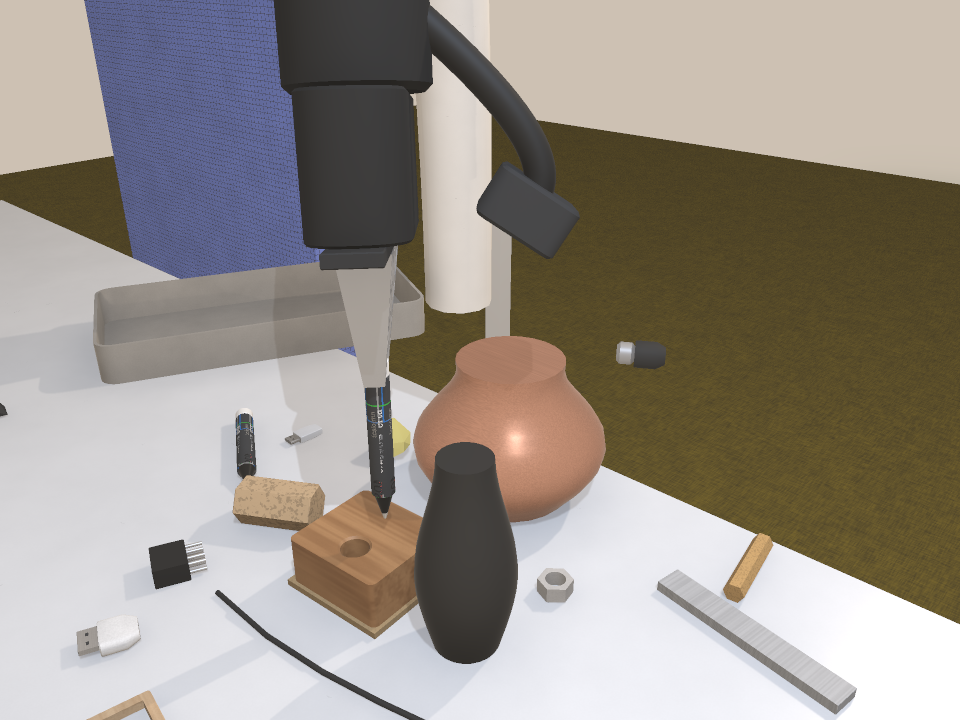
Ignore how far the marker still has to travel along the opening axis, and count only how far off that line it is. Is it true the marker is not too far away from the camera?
No
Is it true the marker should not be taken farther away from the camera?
Yes
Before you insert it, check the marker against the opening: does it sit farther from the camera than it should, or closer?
Farther
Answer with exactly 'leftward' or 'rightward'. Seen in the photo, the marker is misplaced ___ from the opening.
rightward
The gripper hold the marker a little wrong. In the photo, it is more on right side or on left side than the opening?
Right side
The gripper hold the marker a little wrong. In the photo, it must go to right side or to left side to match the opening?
Left side
